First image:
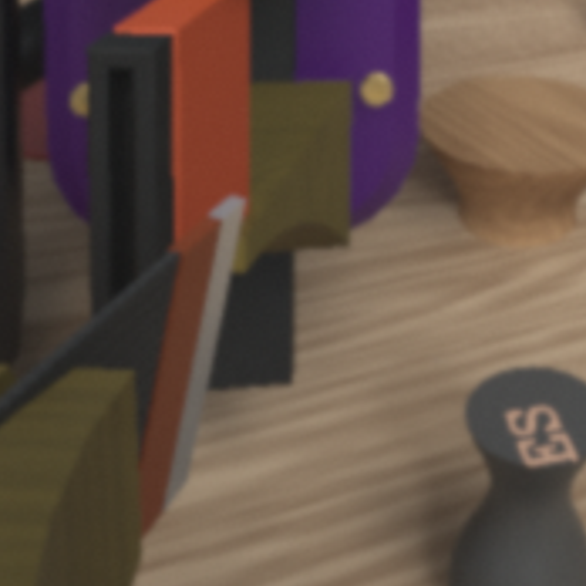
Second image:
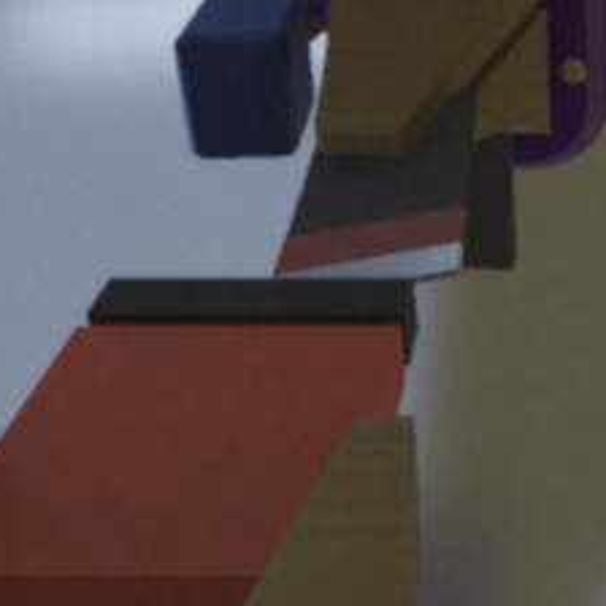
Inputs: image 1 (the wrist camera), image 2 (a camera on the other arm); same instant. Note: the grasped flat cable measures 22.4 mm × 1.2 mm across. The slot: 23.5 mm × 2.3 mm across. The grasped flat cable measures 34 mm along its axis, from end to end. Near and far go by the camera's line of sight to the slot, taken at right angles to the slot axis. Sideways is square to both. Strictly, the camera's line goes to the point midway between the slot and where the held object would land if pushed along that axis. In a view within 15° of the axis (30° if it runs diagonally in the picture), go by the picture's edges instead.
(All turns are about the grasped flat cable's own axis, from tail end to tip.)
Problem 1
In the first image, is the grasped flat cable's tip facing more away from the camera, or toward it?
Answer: away
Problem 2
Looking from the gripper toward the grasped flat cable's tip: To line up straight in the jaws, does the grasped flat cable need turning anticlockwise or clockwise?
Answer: anticlockwise
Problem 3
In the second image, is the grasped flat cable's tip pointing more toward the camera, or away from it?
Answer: toward
